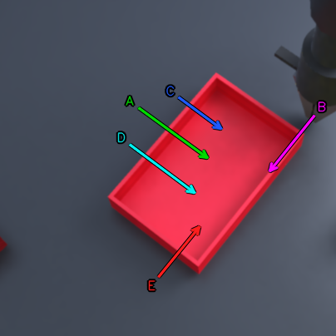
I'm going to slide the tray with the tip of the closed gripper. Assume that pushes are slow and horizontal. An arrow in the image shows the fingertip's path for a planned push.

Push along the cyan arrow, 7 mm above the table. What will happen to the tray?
It slides, and turns counterclockwise by about 20° (seen from above).

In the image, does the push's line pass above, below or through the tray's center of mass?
Below it

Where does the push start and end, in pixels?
From (130, 144) to (194, 192)
